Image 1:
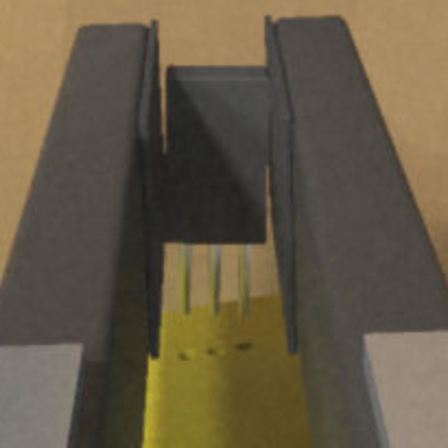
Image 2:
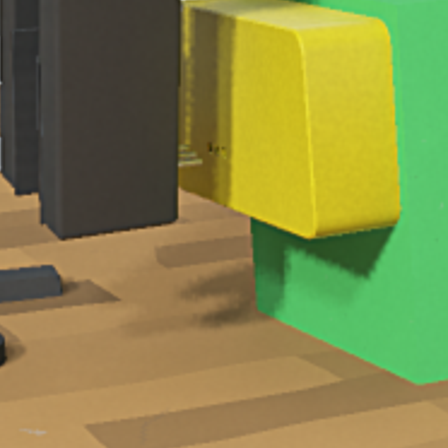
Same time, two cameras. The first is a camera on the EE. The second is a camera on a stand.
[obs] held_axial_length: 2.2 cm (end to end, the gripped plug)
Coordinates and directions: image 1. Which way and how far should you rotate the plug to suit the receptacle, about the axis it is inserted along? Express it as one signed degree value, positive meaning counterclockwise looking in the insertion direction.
+15°

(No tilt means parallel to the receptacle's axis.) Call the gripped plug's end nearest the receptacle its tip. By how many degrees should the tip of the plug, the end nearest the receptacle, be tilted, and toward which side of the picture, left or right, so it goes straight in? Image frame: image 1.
3° to the right

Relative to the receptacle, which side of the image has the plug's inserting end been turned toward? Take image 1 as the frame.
Left

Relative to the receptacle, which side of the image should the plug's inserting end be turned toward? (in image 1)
Right
